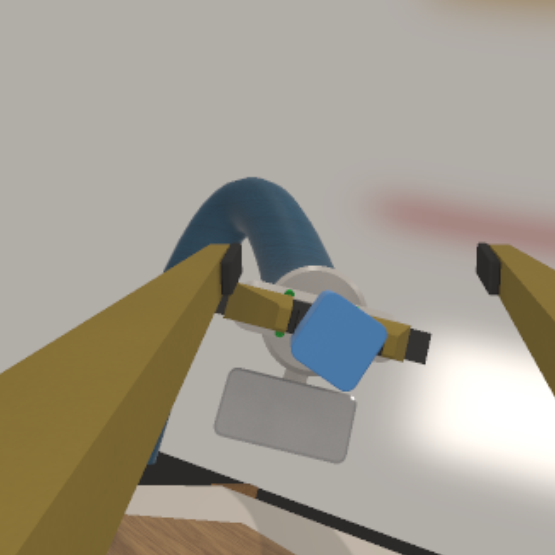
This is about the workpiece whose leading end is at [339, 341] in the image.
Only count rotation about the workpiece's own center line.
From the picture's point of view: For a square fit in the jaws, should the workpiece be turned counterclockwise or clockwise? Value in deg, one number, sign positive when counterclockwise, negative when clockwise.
21

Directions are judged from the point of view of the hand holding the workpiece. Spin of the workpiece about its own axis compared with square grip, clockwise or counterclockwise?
Counterclockwise

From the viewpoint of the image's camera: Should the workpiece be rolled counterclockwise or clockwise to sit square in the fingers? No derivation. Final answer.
Counterclockwise
